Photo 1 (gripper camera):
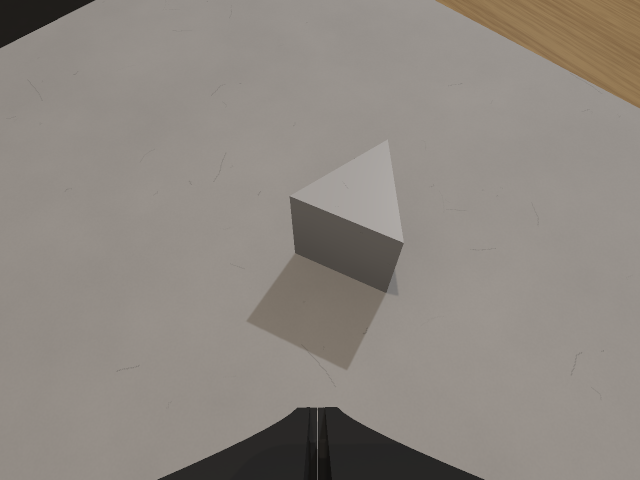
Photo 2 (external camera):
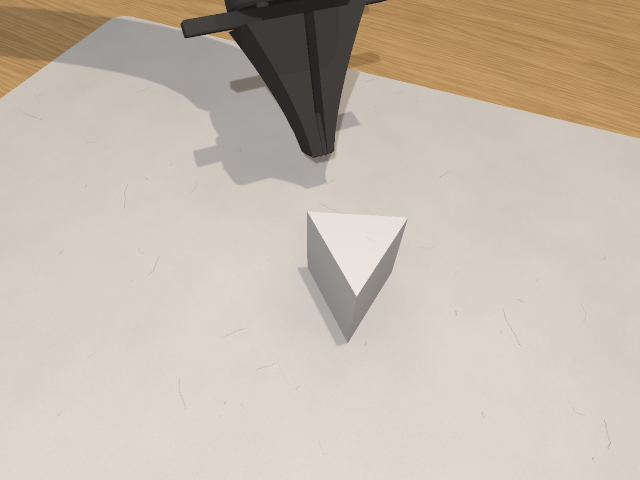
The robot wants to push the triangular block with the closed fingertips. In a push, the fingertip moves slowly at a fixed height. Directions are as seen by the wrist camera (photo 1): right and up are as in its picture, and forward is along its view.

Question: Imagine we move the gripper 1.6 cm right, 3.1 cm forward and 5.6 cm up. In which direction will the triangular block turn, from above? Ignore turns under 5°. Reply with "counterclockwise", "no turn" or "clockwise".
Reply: counterclockwise
